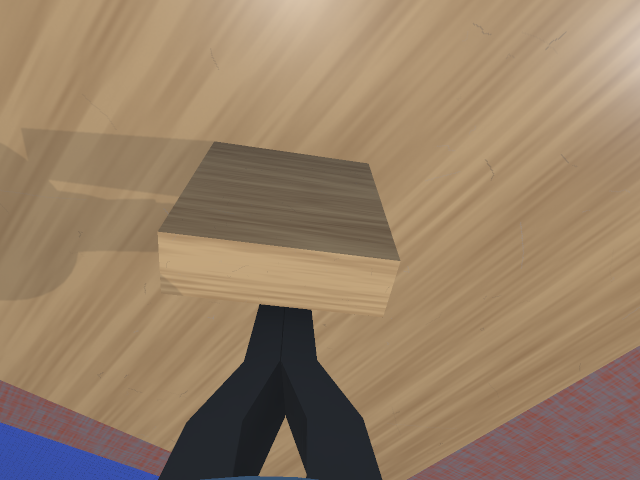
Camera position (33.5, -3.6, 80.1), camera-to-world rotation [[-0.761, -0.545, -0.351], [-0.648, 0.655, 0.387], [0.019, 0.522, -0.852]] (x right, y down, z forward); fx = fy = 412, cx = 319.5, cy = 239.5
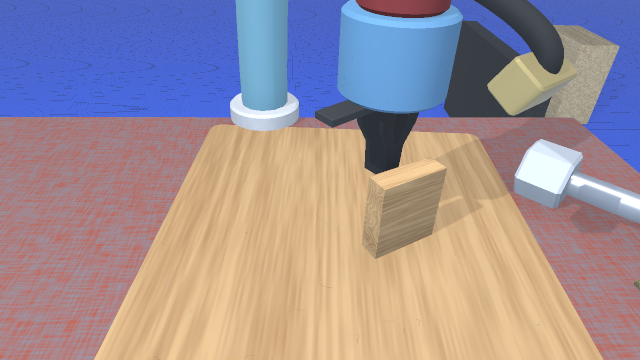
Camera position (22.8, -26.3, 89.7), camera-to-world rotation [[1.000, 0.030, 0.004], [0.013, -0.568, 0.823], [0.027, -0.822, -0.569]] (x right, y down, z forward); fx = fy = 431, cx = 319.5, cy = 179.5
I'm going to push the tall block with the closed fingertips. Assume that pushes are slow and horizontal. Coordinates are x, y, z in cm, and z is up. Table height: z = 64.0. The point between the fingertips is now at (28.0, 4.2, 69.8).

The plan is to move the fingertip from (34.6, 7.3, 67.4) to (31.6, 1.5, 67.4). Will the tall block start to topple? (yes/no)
no
